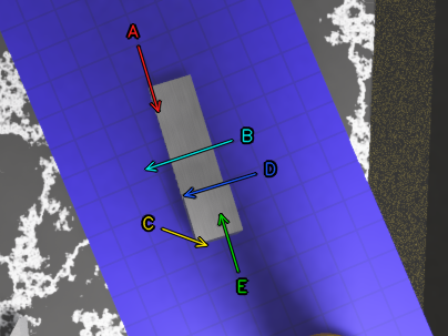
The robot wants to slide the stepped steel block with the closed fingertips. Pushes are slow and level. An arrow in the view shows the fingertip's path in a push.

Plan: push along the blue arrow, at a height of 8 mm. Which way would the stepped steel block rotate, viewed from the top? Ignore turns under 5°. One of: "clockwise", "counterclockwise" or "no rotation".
clockwise
